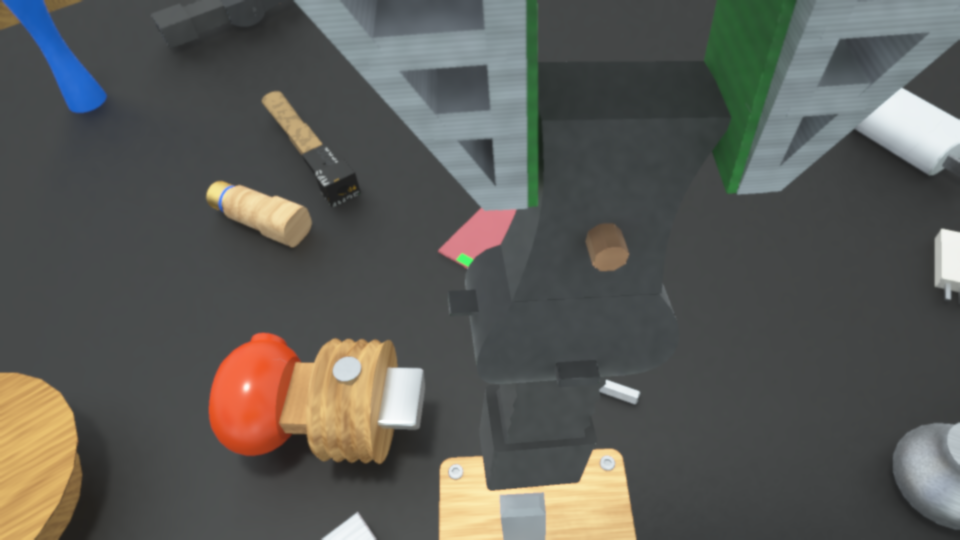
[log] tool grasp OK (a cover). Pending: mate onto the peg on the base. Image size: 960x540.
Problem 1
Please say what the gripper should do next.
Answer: Swing the cover's rear end 8° left and 2° closer to the camera, pivoting on its lower end. Twist it 5° clockwise, as seen from its rear end. Shift the cover 0.19 cm left and 0.10 cm farther from the camera. Then push it straight on.
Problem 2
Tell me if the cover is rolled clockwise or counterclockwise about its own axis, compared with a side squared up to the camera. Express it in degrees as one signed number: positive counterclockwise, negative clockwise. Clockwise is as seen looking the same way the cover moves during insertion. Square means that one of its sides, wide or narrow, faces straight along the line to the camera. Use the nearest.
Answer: 24
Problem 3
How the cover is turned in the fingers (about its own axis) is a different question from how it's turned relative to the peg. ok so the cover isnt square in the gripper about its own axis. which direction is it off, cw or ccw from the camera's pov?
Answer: ccw
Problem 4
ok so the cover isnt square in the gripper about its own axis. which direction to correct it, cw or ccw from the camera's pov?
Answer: cw
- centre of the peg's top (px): (522, 502)
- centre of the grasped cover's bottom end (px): (528, 455)
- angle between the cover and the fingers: 8°
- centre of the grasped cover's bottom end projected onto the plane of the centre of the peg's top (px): (530, 506)
